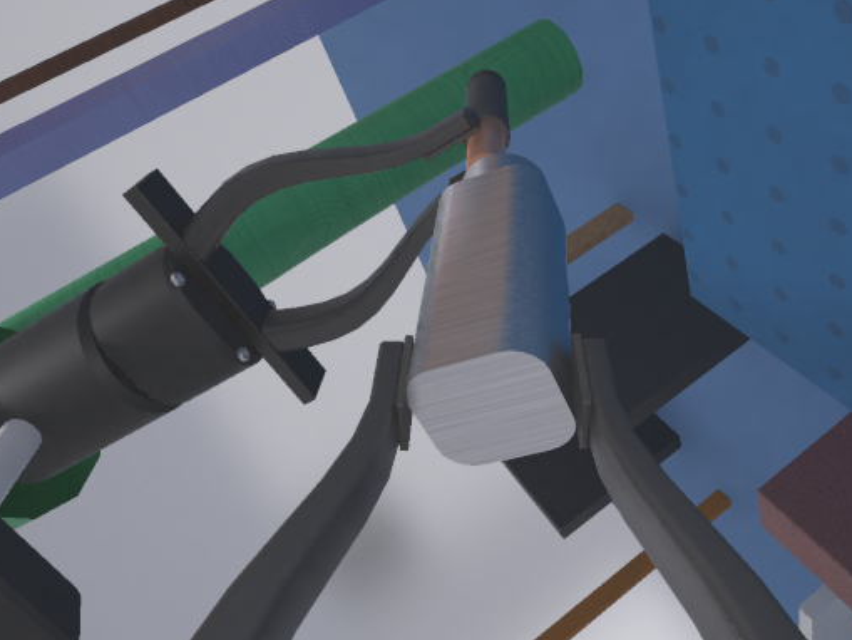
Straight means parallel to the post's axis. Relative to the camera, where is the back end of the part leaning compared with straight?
Away from the camera
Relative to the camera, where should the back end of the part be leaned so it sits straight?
Toward the camera
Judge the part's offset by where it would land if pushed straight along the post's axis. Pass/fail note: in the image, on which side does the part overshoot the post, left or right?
Right
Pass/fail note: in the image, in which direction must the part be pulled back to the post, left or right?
Left
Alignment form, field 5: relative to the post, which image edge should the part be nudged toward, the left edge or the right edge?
Left edge
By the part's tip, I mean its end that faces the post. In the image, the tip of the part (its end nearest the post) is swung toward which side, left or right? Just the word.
right
